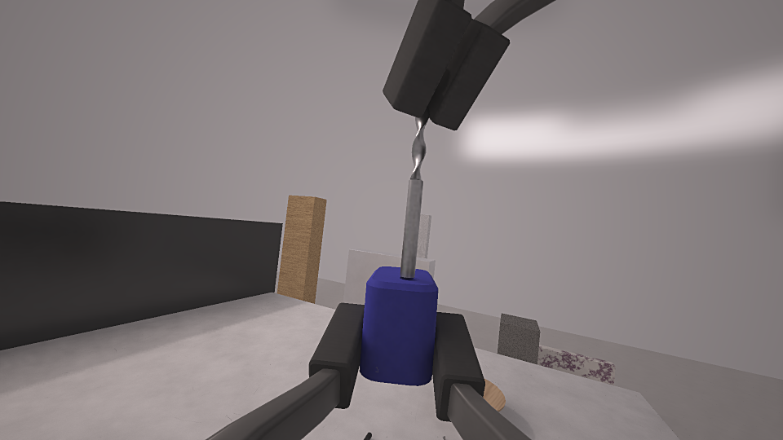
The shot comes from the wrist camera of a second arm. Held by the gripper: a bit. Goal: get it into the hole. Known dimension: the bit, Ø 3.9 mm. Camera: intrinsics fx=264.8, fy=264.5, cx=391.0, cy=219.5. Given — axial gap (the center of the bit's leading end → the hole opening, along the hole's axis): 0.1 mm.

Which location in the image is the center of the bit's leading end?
[407, 278]
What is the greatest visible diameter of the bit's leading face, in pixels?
15
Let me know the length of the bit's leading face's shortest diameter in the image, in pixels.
3
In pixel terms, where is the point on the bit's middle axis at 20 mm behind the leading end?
[414, 201]
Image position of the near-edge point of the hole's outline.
[409, 280]
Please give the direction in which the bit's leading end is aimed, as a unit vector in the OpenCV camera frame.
[-0.10, 0.99, -0.04]
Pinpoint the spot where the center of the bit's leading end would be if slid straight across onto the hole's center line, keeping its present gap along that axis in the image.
[409, 278]
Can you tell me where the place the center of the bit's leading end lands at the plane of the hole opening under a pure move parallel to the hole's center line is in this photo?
[407, 278]
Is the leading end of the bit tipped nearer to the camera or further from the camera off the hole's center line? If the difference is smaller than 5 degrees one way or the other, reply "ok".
ok
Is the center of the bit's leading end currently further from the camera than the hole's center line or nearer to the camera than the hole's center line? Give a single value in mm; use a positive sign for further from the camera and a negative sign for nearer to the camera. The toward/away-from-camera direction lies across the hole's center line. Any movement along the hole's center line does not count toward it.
-0.2
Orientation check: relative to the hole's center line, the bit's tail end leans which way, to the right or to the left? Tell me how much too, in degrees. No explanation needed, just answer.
1 degree right
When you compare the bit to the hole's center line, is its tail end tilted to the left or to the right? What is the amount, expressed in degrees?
1 degree right
